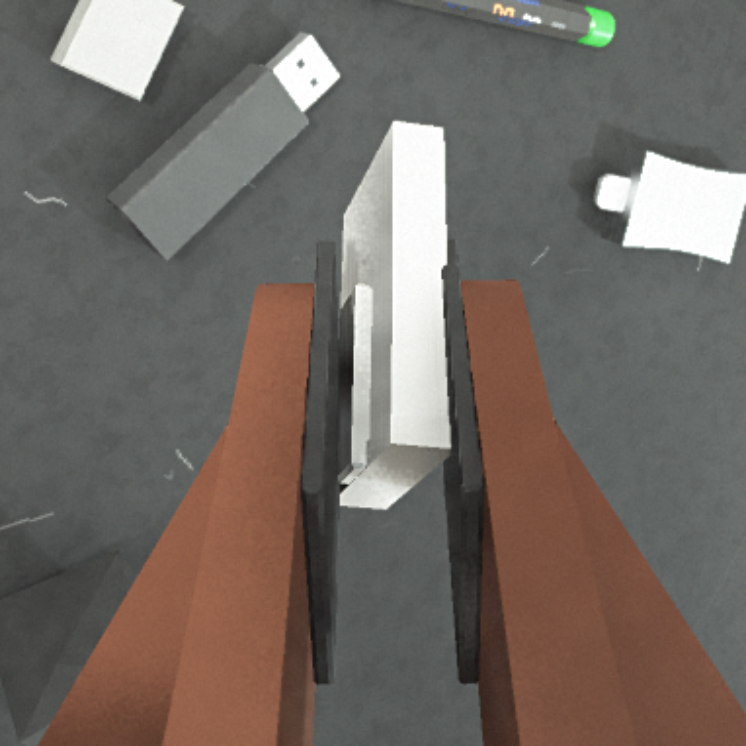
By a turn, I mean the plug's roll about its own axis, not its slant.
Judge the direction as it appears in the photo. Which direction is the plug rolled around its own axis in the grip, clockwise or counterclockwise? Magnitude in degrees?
clockwise, 15°
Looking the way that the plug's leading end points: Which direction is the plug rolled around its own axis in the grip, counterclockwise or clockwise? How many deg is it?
clockwise, 15°
